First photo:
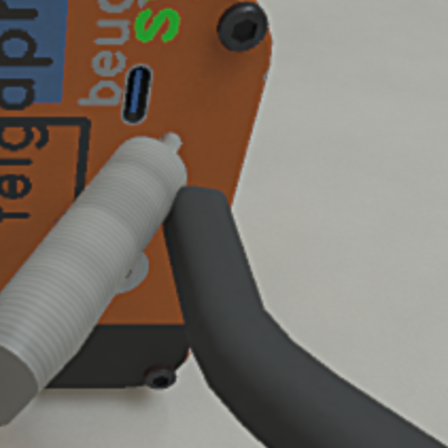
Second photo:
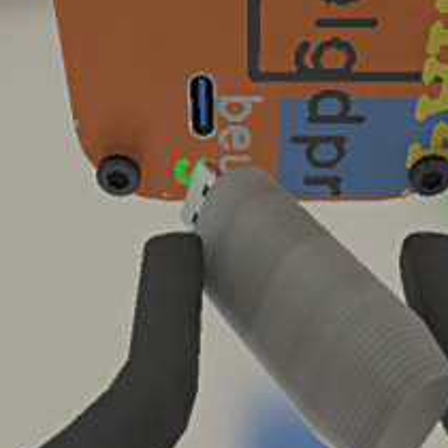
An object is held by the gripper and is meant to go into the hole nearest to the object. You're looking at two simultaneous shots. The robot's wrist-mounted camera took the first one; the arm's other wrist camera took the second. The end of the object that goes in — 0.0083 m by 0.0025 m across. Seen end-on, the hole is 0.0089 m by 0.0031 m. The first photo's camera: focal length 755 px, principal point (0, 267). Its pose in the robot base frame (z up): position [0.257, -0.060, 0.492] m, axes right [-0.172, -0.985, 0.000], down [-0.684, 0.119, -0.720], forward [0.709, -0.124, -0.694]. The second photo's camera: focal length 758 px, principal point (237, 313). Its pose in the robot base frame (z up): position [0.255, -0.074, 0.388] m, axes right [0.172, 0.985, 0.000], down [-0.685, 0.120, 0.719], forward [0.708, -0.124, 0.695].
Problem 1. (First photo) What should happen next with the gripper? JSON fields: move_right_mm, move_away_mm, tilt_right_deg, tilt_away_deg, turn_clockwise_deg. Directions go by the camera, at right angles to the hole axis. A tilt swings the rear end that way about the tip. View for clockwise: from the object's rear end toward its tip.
{"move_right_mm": -0.8, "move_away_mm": 1.5, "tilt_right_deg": 28, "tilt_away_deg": 11, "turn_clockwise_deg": -23}
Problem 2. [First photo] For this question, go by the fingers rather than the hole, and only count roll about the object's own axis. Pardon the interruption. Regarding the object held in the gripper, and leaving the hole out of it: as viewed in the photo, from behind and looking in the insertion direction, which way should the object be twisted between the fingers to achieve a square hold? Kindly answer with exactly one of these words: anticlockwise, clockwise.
anticlockwise
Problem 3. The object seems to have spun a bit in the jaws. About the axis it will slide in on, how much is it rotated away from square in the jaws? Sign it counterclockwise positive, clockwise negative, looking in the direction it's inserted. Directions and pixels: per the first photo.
-23.6°
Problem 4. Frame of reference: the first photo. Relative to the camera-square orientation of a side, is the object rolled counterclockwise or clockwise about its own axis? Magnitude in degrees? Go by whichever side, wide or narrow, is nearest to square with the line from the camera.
Clockwise, 1.5°
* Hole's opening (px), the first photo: (136, 95)
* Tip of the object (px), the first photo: (158, 156)
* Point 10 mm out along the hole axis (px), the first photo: (146, 136)
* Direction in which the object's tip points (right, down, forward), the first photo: [0.50, -0.59, 0.63]
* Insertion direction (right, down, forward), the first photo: [0.00, -0.69, 0.72]
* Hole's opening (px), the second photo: (202, 106)
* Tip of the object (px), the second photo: (195, 191)
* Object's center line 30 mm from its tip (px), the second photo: (345, 355)
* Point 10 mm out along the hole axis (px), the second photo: (199, 147)
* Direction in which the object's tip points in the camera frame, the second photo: [-0.50, -0.61, 0.61]
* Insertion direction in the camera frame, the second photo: [0.00, -0.70, 0.72]
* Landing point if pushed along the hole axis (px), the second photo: (200, 118)
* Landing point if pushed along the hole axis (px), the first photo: (140, 84)
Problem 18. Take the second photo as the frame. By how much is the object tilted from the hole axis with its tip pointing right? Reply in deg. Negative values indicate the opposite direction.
-29.9
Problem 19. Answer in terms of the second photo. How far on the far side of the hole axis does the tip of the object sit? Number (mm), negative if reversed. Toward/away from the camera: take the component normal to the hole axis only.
1.7
